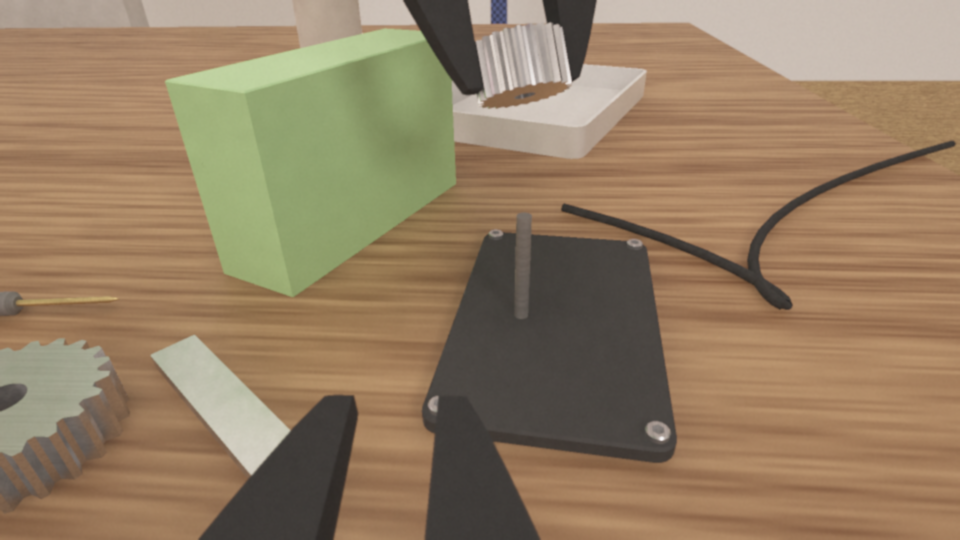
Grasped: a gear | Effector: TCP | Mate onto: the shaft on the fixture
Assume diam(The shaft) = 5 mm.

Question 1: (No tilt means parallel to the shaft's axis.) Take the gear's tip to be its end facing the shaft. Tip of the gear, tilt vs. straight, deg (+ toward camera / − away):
25°

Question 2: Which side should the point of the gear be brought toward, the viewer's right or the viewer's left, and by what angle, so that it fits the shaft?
The viewer's left, 12°

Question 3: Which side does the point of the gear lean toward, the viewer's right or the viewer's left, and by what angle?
The viewer's right, 12°

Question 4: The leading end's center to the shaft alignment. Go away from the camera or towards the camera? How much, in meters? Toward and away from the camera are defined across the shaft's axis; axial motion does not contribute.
0.0023 m towards

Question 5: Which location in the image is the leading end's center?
(524, 95)

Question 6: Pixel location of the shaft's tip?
(524, 215)

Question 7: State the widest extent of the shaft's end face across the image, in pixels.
16

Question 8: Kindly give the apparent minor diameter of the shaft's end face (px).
7

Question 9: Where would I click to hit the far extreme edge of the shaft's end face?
(524, 212)

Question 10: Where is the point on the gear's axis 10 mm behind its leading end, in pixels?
(518, 61)

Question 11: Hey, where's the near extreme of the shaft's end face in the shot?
(524, 219)

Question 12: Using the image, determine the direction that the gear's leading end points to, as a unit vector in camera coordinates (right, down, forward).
[0.19, 0.98, 0.10]

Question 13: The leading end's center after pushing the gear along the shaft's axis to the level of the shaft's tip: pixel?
(521, 212)
